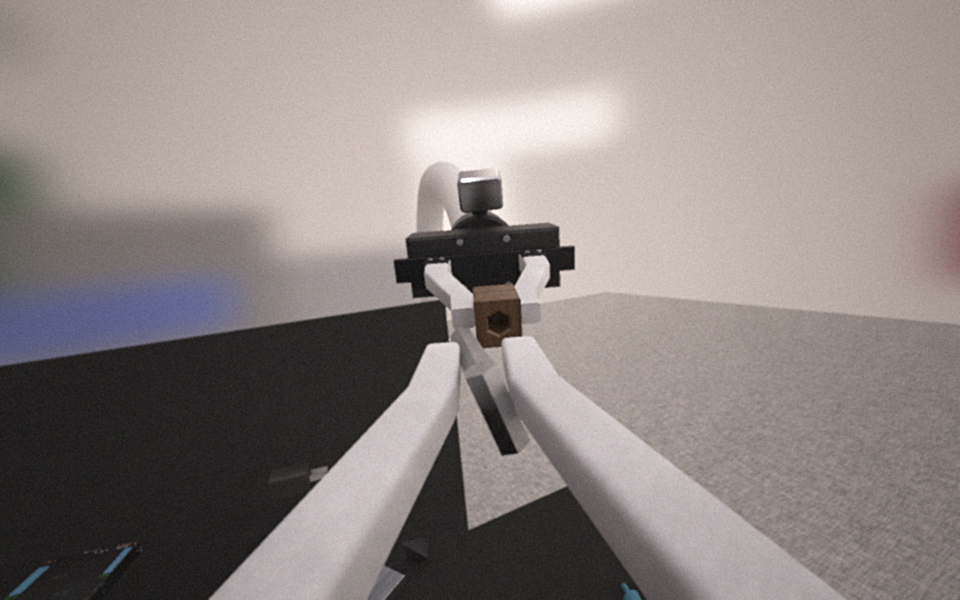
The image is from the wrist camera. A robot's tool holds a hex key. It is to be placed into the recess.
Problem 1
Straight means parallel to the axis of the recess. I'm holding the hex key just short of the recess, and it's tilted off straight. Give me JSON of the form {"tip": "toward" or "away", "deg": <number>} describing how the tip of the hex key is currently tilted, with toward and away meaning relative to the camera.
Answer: {"tip": "away", "deg": 8}
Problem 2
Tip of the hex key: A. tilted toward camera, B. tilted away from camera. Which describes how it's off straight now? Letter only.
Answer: B
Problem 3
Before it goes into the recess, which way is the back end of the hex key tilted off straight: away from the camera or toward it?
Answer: The back end is tilted 8° toward the camera.
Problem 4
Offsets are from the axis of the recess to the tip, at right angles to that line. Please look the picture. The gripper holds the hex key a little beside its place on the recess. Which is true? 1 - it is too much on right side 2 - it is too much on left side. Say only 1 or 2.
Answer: 2
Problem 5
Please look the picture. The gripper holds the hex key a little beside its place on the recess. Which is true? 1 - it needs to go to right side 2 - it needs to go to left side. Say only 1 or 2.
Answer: 1
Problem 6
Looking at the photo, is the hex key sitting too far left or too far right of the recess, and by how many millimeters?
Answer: Too far left, 15 mm
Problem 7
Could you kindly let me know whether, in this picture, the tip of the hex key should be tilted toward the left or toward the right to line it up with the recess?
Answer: The tip should be tilted toward the right.
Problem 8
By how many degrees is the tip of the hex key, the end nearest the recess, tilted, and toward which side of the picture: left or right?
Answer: 9° to the left
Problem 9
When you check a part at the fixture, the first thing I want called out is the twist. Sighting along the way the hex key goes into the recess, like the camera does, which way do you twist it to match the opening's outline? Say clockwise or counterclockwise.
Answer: clockwise
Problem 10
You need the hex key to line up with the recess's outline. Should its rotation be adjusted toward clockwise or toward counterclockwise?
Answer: It should be adjusted toward clockwise.
